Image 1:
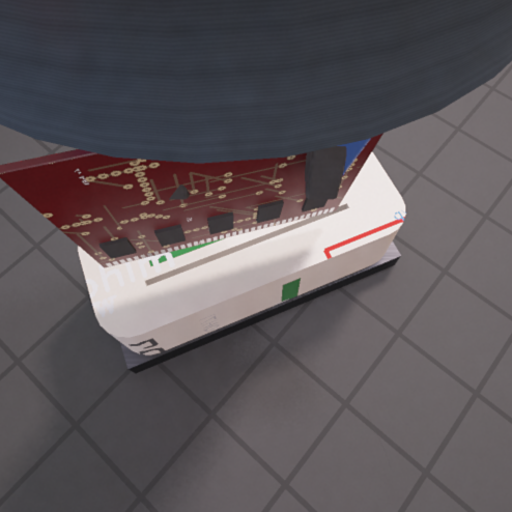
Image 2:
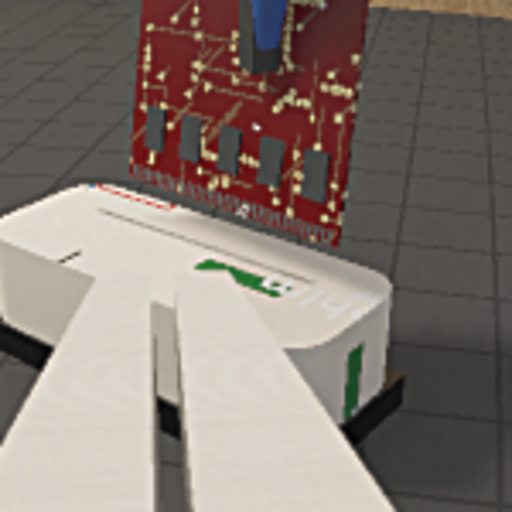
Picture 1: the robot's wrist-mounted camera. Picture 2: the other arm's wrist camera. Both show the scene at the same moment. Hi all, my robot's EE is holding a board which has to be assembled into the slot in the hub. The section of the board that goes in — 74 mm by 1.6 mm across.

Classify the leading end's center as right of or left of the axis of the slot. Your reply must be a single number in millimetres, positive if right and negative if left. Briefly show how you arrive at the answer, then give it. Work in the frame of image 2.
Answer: Leading end at [224, 208], slot at [198, 243]
Gap along the axis ≈ 12.4 mm
Pushed straight in, it lands at [224, 252]
Its miss has a component of 25.8 px right
Scale that way ≈ 3.81 px/mm
Offset = 25.8 / 3.81 = 6.8 mm
Answer: 6.8
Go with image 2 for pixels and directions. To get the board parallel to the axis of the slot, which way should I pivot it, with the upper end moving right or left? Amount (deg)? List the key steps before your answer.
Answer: Leading end at [224, 208]
30 mm back along its center line: [235, 92]
If it were straight, that would be at [224, 95]
The difference has a component of 11.6 px right
At about 4.08 px/mm, that's 11.6 / 4.08 = 2.8 mm
Its upper end leans asin(2.8 / 30) = 5° that way, so its leading end points left
Answer: 5° left
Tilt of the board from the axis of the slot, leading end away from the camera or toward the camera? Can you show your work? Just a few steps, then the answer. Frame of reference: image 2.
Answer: If it were straight, the board would be seen about 67° from end-on
It's seen about 75° from end-on
Its upper end leans 75 - 67 = 8° away from the camera, so its leading end points toward the camera
Answer: Toward
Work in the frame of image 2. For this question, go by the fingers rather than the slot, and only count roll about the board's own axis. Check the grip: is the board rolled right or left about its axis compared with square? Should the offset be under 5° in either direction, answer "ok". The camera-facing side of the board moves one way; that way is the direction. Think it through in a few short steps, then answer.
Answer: Across its leading end, its midline runs from [135, 177] to [331, 246]
Square in the fingers, that would run from [164, 175] to [299, 251]
So it's rolled about 16° right
Answer: Right
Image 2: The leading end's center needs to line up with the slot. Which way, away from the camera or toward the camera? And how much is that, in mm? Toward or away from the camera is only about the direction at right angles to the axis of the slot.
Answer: 5.3 mm away
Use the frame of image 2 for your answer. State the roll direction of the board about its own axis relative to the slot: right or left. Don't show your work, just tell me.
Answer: Left
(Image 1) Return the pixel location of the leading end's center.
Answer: [224, 236]
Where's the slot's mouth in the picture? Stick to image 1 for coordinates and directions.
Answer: [251, 242]
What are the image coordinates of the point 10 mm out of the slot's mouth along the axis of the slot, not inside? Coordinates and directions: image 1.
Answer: [250, 229]
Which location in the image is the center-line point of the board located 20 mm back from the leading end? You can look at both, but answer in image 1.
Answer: [223, 213]
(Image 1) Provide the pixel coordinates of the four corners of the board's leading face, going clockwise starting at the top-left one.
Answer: [108, 262], [330, 207], [331, 212], [109, 267]
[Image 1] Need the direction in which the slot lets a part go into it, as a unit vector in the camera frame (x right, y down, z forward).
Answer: [0.00, 0.42, 0.91]
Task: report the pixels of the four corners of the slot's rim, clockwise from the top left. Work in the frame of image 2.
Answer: [99, 212], [104, 209], [314, 281], [309, 284]
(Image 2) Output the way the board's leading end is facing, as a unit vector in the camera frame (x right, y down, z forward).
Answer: [-0.09, 0.92, 0.38]
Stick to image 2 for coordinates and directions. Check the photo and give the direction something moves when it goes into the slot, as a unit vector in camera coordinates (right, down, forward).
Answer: [0.00, 0.86, 0.50]
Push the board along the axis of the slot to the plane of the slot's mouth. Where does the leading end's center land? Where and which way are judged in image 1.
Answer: [227, 252]
